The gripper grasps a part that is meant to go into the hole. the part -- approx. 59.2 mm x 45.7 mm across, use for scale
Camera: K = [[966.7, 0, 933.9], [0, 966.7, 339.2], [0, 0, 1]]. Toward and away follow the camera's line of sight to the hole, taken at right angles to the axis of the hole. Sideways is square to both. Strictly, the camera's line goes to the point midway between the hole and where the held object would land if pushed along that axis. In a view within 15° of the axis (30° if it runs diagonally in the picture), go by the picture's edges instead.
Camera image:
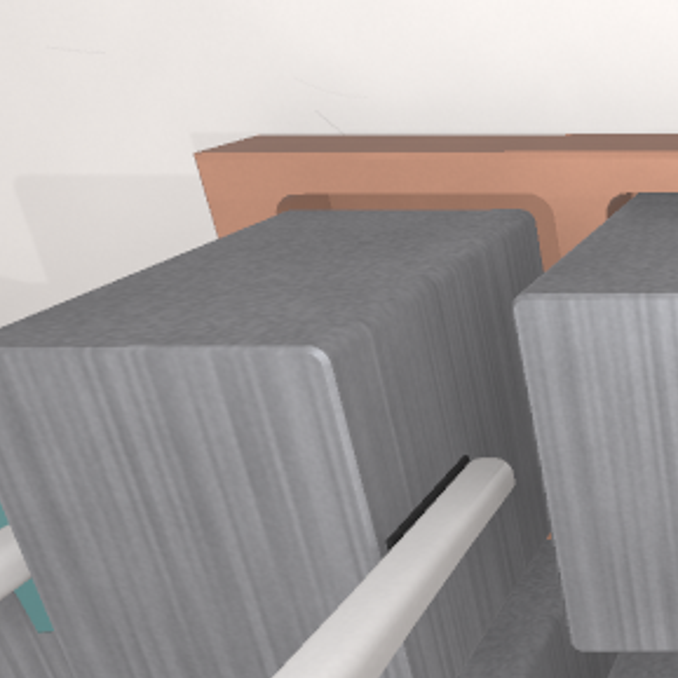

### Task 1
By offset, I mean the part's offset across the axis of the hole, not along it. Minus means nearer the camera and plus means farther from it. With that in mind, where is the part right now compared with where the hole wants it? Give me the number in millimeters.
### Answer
+1.2 mm
